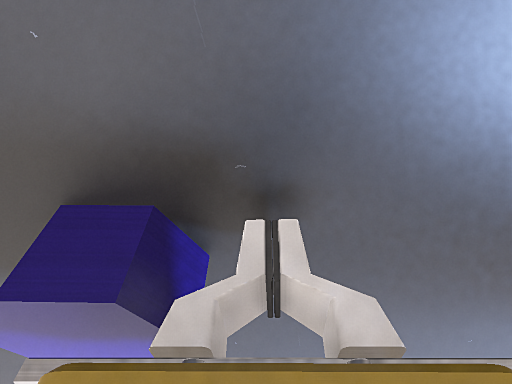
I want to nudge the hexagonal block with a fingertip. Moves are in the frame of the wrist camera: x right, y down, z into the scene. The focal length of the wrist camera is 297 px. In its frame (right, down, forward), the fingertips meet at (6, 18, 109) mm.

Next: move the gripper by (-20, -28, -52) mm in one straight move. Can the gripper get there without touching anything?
Yes

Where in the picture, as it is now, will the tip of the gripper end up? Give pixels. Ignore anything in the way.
(183, 135)

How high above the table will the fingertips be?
31 mm
